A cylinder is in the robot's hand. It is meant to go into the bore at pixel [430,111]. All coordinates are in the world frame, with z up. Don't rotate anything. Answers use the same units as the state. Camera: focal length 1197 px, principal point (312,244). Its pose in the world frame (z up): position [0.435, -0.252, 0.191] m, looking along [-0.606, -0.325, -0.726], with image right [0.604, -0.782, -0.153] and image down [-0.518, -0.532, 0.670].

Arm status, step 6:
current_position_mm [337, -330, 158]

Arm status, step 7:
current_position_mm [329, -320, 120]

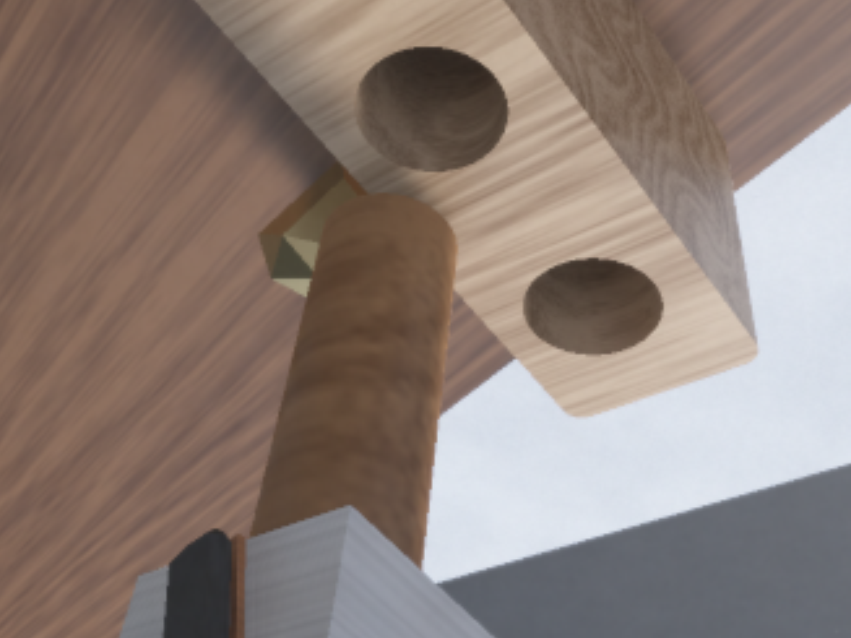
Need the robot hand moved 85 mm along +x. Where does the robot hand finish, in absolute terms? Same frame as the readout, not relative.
[414, -320, 120]

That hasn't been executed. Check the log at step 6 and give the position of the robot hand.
[337, -330, 158]
